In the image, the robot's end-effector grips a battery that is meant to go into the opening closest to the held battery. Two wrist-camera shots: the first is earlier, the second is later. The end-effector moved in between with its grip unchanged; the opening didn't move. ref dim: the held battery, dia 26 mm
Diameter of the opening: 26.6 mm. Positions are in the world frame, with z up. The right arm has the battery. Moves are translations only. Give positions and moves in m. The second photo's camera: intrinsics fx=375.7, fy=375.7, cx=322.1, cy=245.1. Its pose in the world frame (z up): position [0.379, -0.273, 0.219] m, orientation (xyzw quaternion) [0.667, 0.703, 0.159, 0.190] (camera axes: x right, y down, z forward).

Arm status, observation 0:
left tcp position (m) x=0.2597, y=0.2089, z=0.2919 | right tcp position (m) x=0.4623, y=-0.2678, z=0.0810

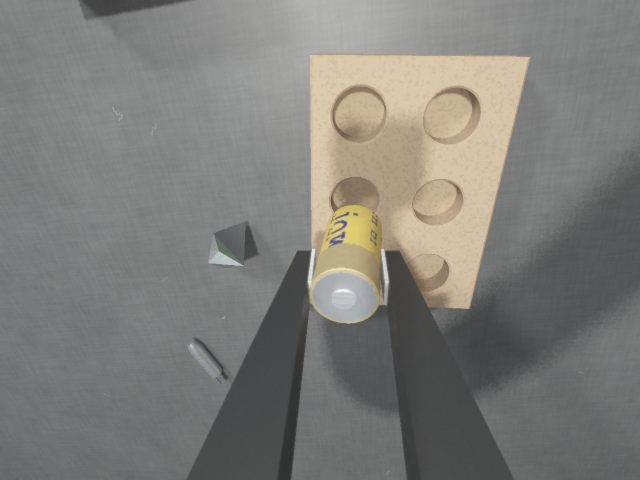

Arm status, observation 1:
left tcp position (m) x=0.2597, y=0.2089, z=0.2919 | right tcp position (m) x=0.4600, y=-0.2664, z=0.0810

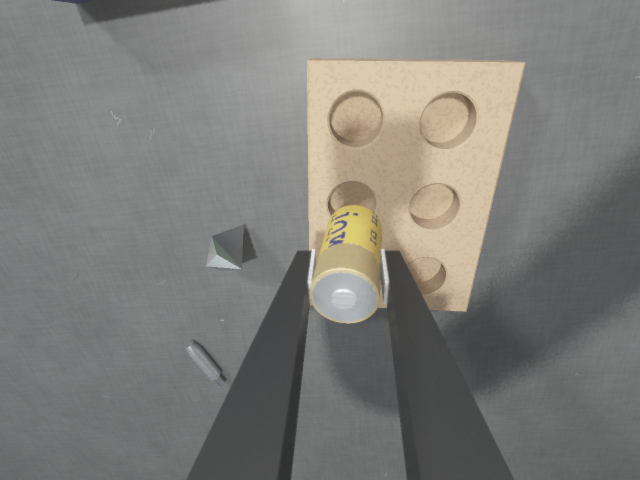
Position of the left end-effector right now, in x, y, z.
x=0.2597, y=0.2089, z=0.2919
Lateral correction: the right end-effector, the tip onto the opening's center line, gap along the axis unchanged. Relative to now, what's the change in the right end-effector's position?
x=0.0008, y=-0.0007, z=0.0000
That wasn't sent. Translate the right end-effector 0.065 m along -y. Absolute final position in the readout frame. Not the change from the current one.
x=0.4600, y=-0.3314, z=0.0810
